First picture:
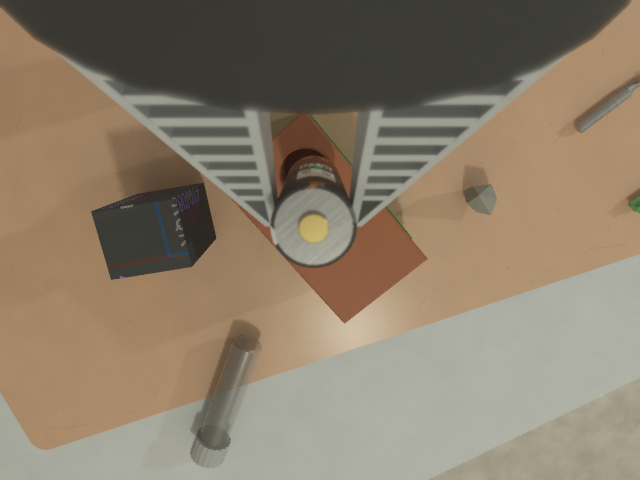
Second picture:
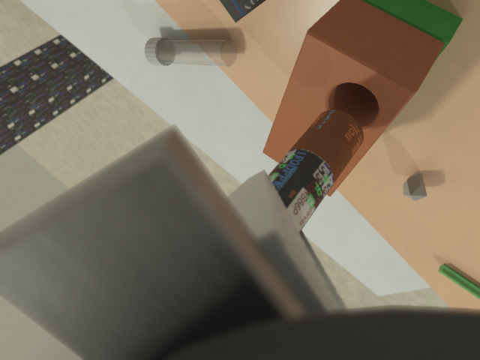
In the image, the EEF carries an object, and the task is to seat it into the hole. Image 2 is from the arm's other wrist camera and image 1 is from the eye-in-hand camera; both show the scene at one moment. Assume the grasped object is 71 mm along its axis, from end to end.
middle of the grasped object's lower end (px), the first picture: [313, 182]
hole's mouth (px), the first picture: [305, 175]
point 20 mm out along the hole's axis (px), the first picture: [304, 181]
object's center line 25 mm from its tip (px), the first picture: [313, 194]
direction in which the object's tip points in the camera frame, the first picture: [0.00, -0.28, 0.96]
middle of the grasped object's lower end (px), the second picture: [339, 130]
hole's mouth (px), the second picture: [351, 107]
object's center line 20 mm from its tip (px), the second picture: [316, 160]
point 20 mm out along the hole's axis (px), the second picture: [331, 134]
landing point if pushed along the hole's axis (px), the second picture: [351, 114]
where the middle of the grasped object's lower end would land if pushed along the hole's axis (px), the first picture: [313, 179]

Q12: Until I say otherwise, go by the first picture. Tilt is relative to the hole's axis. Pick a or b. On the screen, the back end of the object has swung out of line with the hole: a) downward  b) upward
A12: a

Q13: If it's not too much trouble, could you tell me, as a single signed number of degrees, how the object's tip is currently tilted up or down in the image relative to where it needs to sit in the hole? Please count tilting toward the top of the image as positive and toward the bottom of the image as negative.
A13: +2°

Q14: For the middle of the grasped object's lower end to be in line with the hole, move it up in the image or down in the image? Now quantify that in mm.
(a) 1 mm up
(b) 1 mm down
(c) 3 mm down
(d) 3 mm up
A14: a

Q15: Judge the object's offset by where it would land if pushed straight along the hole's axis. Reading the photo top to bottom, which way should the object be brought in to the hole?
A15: Toward the top

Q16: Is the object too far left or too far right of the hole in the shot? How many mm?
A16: Right, 3 mm
